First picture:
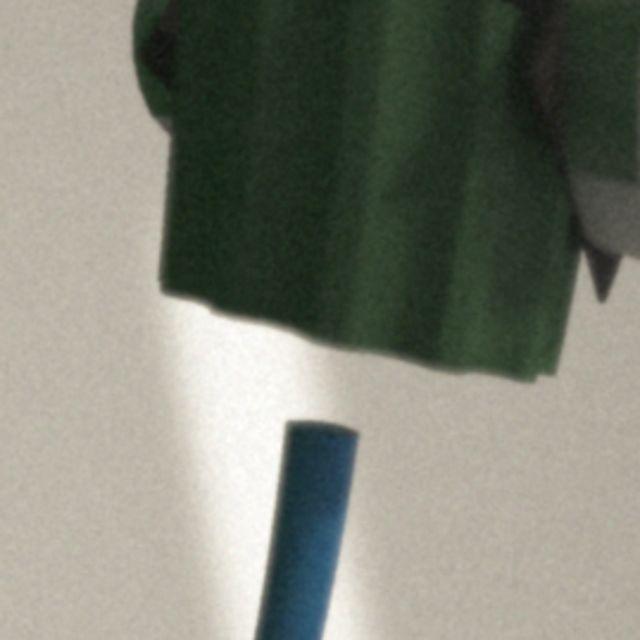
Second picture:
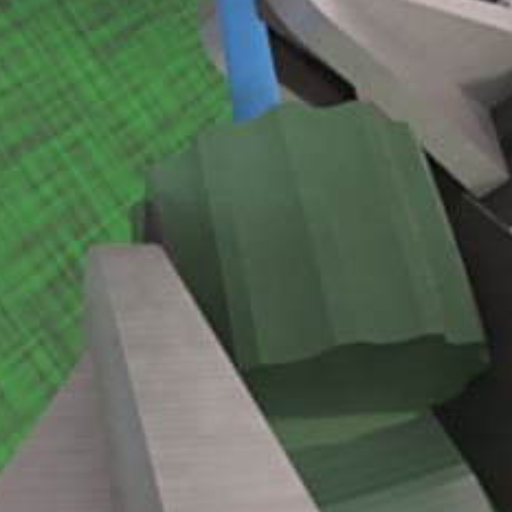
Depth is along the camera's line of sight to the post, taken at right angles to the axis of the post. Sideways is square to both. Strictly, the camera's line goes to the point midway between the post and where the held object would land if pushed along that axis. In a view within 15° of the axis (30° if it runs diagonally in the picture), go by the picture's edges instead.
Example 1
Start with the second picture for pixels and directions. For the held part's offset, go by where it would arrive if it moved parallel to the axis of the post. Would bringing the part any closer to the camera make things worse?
Yes

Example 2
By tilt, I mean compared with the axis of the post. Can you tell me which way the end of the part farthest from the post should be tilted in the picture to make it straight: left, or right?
Left

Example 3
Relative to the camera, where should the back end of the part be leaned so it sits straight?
Toward the camera

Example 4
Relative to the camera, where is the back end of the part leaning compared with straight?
Away from the camera

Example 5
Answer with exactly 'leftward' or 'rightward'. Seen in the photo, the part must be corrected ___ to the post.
leftward
